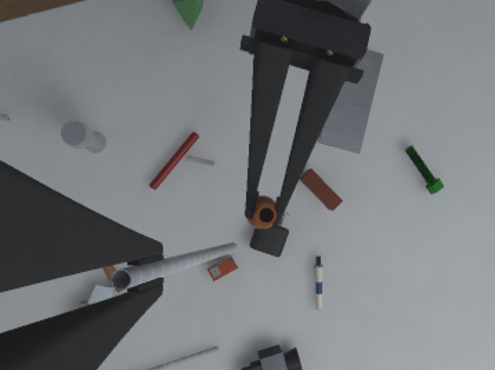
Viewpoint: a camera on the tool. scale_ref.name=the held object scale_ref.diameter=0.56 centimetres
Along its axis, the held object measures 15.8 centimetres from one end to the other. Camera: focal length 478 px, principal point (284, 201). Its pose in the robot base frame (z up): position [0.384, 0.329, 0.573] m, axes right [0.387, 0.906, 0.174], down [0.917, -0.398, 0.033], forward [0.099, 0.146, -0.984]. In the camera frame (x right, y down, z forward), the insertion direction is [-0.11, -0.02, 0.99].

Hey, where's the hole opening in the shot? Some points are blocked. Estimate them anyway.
(266, 215)
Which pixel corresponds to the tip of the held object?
(232, 247)
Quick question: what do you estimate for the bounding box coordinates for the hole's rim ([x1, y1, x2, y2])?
[259, 207, 273, 222]
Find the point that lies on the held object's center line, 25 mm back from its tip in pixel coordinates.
(224, 249)
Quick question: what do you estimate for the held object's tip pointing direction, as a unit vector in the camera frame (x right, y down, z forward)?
[0.08, 0.04, 1.00]
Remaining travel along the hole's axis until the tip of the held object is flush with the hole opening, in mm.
Hard to tell from nearly end-on: about 0 to 28 mm. A look from the side would settle it.
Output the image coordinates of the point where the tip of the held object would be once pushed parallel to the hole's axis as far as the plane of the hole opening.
(232, 242)
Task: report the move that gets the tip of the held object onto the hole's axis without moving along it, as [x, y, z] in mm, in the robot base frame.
[-7.9, 27.0, 1.2]
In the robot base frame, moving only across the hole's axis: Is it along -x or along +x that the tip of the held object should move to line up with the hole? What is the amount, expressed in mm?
7.9 mm -x
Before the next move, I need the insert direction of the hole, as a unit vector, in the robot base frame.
[0.04, 0.06, -1.00]
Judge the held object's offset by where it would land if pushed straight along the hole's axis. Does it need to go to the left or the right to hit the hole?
right
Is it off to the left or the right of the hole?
left
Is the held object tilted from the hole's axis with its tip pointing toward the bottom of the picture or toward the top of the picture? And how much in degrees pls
3° down
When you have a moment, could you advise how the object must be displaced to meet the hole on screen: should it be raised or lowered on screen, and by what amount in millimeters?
Raised, 18.0 mm
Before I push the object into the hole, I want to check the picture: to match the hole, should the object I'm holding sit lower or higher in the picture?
higher
